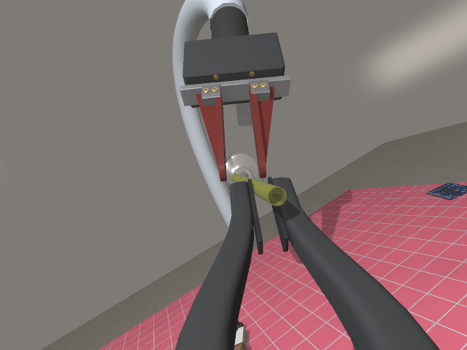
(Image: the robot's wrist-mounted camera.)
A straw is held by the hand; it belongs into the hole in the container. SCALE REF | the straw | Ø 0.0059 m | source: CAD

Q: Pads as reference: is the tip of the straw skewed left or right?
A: left
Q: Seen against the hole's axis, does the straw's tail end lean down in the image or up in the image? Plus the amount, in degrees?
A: up, 1°
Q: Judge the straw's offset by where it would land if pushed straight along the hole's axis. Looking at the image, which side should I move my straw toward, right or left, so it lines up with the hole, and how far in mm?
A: Right, 6.5 mm
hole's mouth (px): (244, 176)
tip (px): (235, 177)
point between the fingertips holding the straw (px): (259, 184)
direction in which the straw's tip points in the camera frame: [-0.10, -0.04, 0.99]
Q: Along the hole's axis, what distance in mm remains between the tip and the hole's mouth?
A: Can't tell exactly from nearly end-on: roughly 1 to 23 mm. A look from the side would settle it.
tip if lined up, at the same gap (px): (244, 177)
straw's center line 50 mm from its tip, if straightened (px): (236, 183)
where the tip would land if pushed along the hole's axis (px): (235, 177)
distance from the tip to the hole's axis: 6.5 mm
